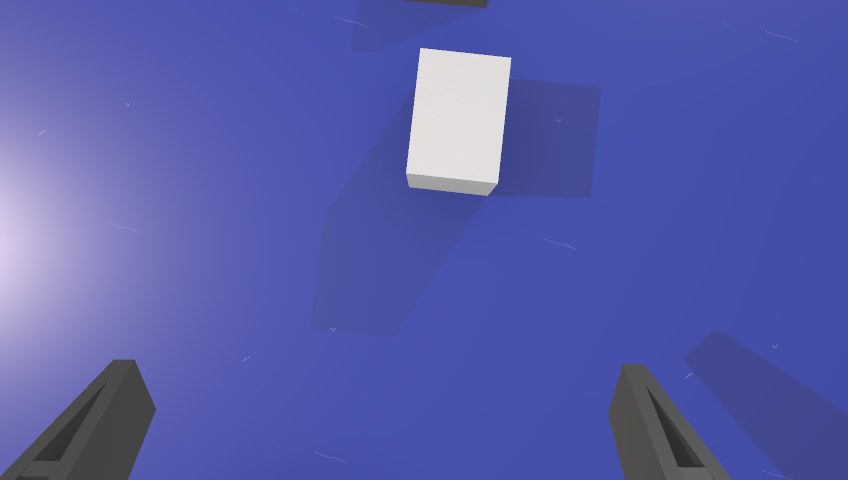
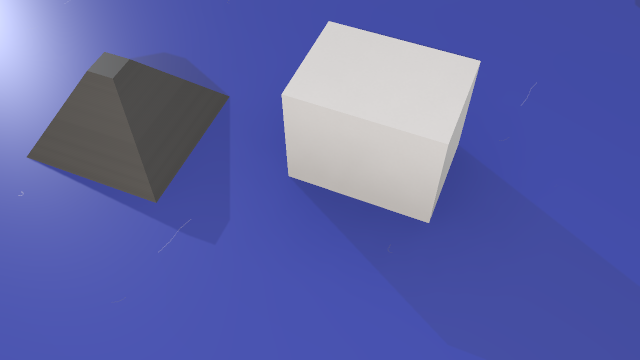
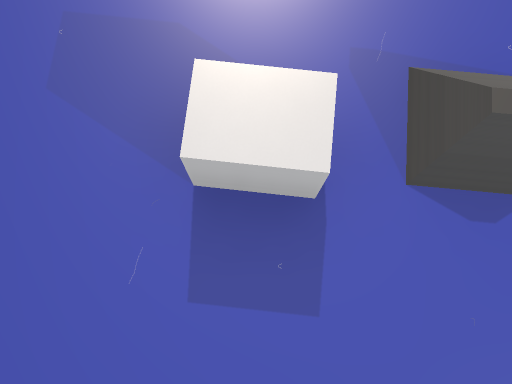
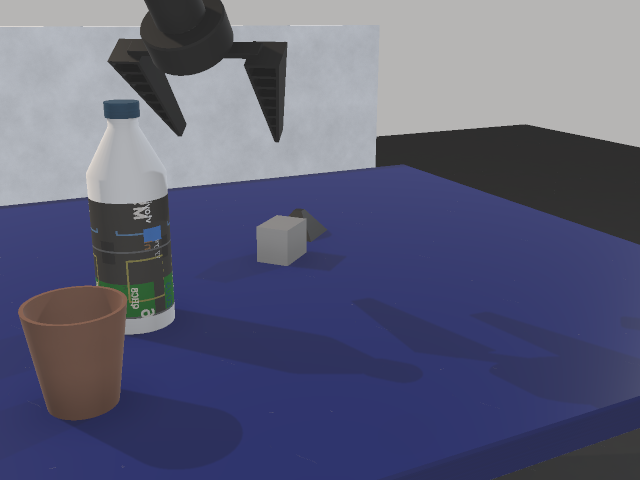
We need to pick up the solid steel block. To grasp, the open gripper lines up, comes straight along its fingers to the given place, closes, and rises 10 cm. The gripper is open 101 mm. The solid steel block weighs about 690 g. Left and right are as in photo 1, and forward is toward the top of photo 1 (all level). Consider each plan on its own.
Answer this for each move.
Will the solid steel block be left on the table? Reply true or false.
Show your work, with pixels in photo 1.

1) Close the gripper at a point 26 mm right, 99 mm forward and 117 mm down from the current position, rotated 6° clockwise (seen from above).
Open fingertips: (344, 81) and (584, 105)
Their height above the table: 43 mm
Way in: clear.
The fingers overlap it by 6 mm from their tips.
Width at the pads: 38 mm
Once gripped, the pads press on it head-on.
Weight: about 690 g
Center of mass: (456, 127)
The pads can hold that.
Answer: false

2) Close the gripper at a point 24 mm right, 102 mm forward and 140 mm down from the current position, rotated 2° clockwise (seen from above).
Open fingertips: (346, 99) and (566, 106)
Their height above the table: 20 mm
Way in: clear.
The fingers overlap it by 36 mm from their tips.
Width at the pads: 41 mm
Once gripped, the pads press on it head-on.
Weight: about 690 g
Center of mass: (456, 127)
The pads can hold that.
Answer: false
